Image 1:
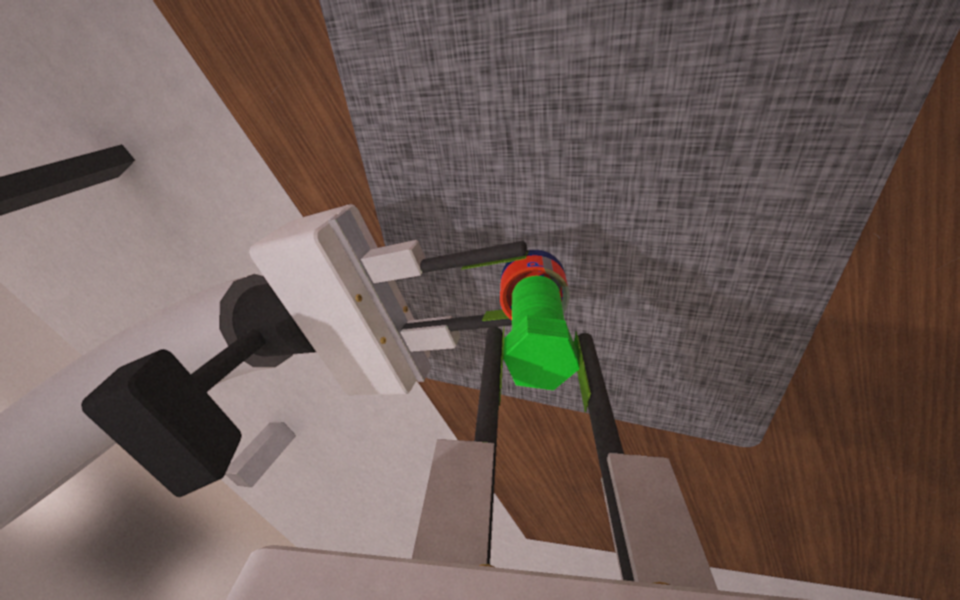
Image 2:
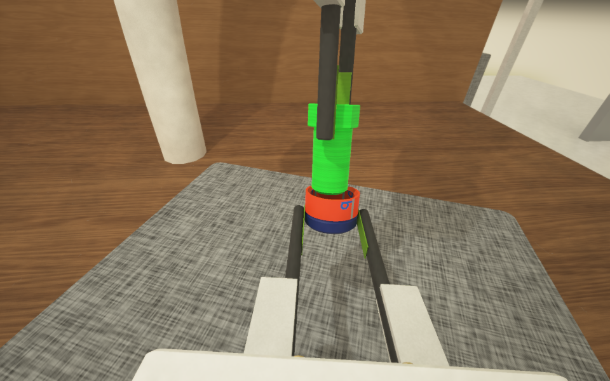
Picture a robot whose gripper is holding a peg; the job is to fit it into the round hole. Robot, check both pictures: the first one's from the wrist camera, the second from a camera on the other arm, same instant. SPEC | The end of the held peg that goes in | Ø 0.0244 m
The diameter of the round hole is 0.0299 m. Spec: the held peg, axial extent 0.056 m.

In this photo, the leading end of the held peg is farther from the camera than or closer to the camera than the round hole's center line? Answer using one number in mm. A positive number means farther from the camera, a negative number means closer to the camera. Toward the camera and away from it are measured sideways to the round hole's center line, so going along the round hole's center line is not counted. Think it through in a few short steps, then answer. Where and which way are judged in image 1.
Image 1: leading end at [535, 294], round hole at [534, 298]
Image 2: leading end at [329, 189], round hole at [332, 191]
Let g be the gap along the axis, d the offset away from image 1's camera, and s the offset to the right in image 1
s ≈ 0.9 mm
In image 1 it looks -1.9 mm out along the axis: 0.51 g + 0.86 d = -1.9
In image 2 it looks 0.6 mm out along the axis: 0.95 g - 0.03 d + 0.31 s = 0.6
Solving: g = 0.3 mm, d = -2.4 mm
So: -2.4
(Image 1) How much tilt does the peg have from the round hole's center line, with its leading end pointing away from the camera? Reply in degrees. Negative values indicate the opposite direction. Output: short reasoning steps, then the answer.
Leading end at [535, 294]
50 mm back along its center line: [540, 355]
If it were straight, that would be at [541, 355]
The difference has a component of 0.4 px closer to the camera
At about 1.89 px/mm, that's 0.4 / 1.89 = 0.2 mm
Its rear end leans asin(0.2 / 50) = 0° that way
So: 0
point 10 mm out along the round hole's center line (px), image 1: [535, 308]
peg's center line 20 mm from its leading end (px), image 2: [331, 161]
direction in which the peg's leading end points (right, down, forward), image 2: [-0.03, 0.95, 0.32]
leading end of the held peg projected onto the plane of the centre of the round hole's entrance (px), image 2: [329, 190]
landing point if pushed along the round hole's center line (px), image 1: [535, 294]
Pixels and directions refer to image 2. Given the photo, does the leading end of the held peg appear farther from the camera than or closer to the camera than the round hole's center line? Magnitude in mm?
1.1 mm farther
